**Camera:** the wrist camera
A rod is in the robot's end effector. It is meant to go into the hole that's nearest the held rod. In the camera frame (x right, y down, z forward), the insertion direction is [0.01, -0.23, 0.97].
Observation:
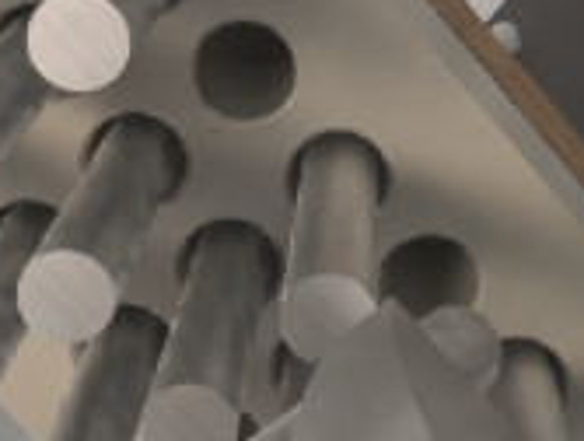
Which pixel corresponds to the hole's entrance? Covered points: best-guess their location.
(430, 284)
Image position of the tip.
(456, 351)
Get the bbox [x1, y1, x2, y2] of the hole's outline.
[380, 237, 480, 331]
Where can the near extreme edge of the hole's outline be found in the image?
(424, 238)
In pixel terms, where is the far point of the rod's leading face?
(458, 398)
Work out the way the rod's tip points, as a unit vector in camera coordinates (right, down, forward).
[0.25, 0.04, 0.97]
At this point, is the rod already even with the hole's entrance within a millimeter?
no
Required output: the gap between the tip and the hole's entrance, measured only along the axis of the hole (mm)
25.5
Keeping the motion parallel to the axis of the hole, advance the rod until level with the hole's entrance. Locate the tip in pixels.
(441, 237)
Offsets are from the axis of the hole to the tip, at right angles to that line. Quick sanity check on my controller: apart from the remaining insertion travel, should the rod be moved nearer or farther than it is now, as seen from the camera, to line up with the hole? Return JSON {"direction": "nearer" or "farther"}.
{"direction": "farther"}
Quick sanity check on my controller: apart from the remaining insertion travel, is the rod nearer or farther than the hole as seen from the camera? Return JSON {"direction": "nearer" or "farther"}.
{"direction": "nearer"}
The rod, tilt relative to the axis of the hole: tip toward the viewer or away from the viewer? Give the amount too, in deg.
Hard to tell from this view: probably between 4° away and 32° away. I'd look again from closer, or from another side.
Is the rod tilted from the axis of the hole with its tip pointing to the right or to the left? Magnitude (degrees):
Unclear from this view: probably between 9° left and 19° right. A closer look or another angle would help.
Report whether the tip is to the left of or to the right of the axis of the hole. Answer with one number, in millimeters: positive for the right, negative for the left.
1.6
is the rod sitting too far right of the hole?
yes
